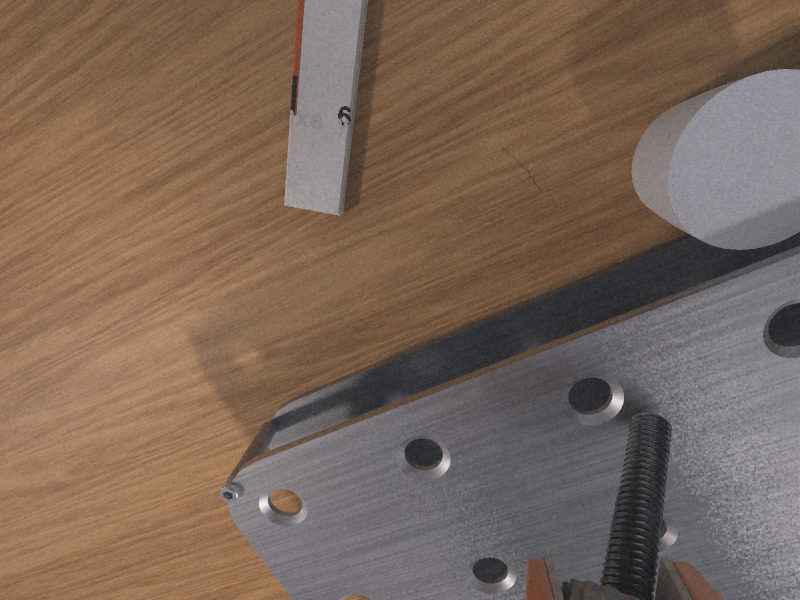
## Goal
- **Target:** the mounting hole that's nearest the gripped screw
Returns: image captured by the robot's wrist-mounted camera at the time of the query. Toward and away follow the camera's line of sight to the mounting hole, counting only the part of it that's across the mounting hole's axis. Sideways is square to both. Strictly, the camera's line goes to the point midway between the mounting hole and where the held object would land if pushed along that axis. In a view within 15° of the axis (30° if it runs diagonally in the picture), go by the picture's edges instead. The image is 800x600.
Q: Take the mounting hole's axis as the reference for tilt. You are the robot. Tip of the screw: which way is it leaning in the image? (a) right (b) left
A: a
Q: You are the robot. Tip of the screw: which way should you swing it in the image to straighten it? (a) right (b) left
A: b
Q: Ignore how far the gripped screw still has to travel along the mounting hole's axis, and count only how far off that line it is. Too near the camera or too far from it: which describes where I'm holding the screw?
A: Too far from it.
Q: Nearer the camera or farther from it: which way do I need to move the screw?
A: Nearer the camera.
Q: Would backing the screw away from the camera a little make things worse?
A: Yes
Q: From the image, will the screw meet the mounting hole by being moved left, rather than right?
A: Yes
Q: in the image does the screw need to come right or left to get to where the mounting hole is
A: left
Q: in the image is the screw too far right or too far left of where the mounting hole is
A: too far right
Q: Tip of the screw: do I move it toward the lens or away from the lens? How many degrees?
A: Away from the lens, 3.4°
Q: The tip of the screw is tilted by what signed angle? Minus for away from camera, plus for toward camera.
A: +3.4°
